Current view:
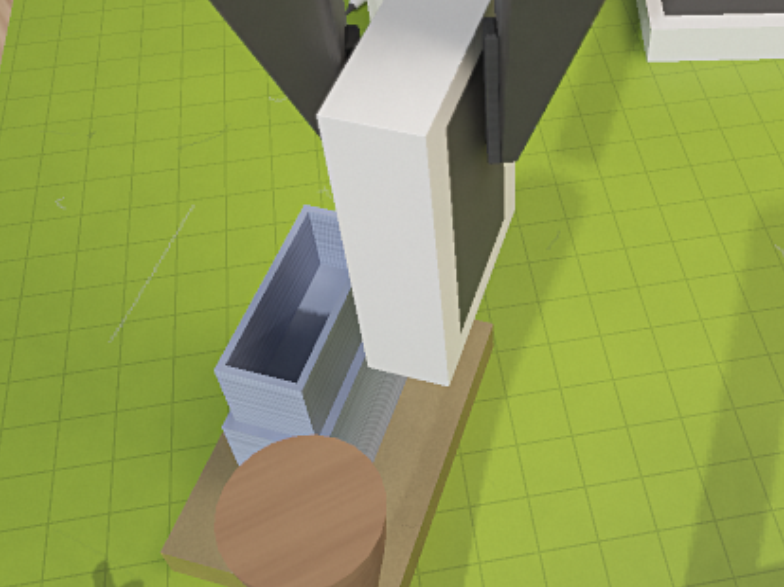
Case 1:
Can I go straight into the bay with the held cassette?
Not yet. Shift the held cassette 25 mm left and 22 mm farther from the camera. Then guide it straight in.
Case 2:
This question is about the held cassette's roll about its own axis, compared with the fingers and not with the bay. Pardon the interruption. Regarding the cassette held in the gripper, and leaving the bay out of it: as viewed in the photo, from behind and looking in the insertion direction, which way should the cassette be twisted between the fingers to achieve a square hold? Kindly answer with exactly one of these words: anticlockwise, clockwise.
anticlockwise
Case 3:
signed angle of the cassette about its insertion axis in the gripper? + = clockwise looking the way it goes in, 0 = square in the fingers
+21°
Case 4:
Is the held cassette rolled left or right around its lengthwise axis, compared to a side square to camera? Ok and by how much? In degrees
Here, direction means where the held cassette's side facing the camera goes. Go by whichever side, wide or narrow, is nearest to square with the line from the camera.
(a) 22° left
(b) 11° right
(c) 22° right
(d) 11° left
a
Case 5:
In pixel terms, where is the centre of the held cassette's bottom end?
(446, 283)
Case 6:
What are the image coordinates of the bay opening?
(303, 291)
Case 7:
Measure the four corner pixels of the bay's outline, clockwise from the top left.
(308, 211), (373, 225), (296, 383), (225, 365)
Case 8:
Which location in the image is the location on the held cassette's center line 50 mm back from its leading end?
(426, 50)
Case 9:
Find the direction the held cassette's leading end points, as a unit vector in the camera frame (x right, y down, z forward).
[0.00, 0.63, 0.77]
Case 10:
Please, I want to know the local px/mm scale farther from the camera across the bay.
4.0
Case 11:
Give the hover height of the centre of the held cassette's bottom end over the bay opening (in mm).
23 mm
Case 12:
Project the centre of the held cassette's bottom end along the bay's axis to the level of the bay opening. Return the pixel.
(452, 357)
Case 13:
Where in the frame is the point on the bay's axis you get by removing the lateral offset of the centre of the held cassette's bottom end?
(282, 214)
